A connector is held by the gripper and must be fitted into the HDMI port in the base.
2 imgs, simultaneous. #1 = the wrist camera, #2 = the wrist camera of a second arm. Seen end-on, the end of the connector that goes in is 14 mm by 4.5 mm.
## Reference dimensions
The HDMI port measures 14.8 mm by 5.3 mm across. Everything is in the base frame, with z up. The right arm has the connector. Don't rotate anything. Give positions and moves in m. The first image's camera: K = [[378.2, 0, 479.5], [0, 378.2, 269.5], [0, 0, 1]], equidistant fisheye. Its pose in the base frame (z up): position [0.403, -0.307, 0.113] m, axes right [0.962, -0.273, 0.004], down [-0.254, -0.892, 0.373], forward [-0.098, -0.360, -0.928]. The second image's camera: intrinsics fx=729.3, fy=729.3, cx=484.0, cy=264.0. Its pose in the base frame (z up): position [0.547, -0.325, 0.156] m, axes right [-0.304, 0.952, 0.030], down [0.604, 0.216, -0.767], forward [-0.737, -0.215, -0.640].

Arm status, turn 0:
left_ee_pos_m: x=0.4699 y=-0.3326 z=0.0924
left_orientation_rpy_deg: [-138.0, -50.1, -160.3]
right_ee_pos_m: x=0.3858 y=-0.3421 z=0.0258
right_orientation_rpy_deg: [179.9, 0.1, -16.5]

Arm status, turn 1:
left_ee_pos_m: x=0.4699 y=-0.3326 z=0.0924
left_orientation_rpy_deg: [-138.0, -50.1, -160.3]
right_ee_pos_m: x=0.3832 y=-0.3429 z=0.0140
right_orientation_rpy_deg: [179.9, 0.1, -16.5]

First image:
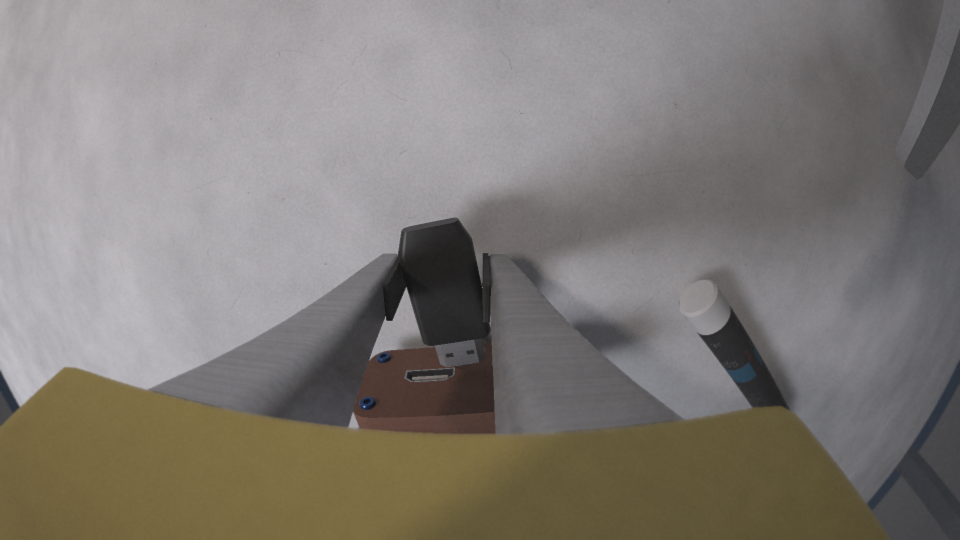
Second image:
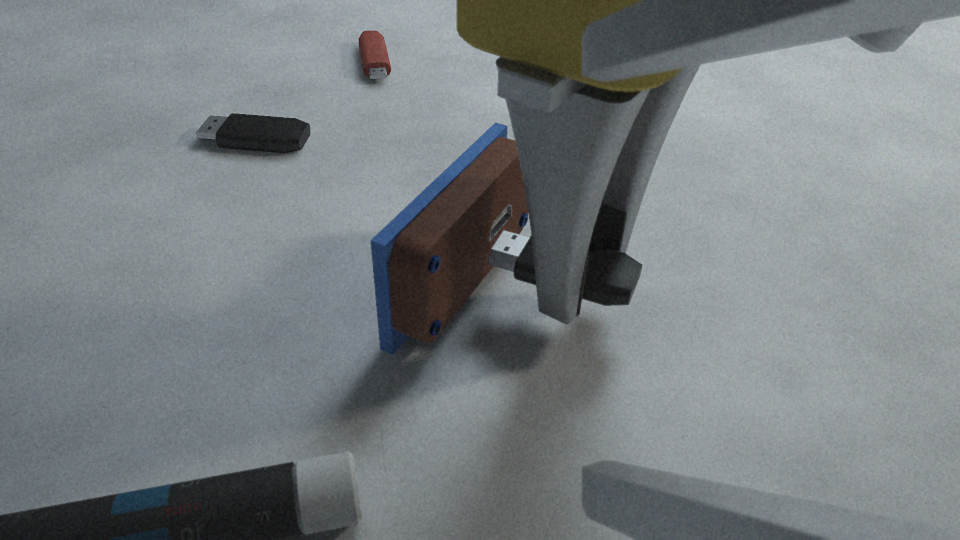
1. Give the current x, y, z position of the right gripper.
x=0.3832 y=-0.3429 z=0.0140

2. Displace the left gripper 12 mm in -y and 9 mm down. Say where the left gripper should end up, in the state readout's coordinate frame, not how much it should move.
x=0.4699 y=-0.3446 z=0.0834

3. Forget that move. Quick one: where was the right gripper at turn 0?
x=0.3858 y=-0.3421 z=0.0258

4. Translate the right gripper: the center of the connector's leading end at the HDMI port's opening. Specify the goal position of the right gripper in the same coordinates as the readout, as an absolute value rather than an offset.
x=0.3717 y=-0.3450 z=0.0146
